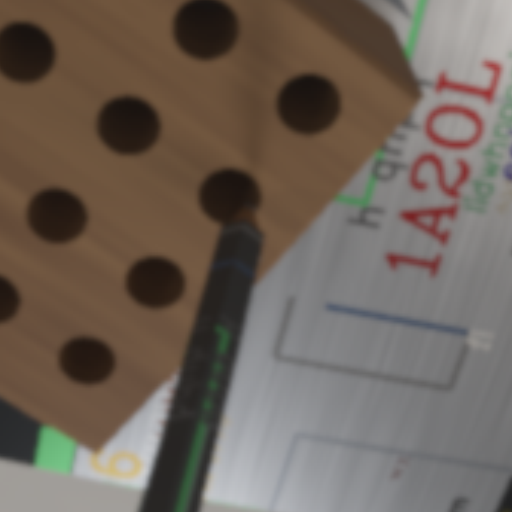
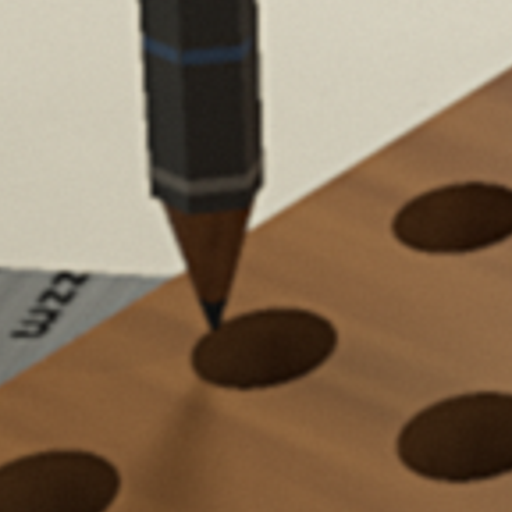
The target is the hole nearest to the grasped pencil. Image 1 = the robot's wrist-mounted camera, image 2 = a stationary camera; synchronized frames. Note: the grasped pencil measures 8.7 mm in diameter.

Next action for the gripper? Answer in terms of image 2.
Swing the grasped pencil's tail end 9° left and 3° toward the camera, pivoting on its leading end. Shift the grasped pencil 3.3 mm right and 1.6 mm toward the camera. Then push it straight in.
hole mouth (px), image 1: (229, 197)
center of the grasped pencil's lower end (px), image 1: (250, 204)
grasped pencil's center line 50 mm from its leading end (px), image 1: (203, 386)
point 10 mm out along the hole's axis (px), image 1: (229, 222)
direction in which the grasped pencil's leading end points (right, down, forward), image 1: [0.25, -0.49, 0.83]
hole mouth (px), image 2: (264, 347)
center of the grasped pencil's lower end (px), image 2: (214, 327)
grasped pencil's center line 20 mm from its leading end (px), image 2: (202, 88)
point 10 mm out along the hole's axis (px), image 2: (238, 238)
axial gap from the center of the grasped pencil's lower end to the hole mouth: 1.8 mm
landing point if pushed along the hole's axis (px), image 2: (219, 346)
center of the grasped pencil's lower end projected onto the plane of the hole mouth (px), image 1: (250, 200)
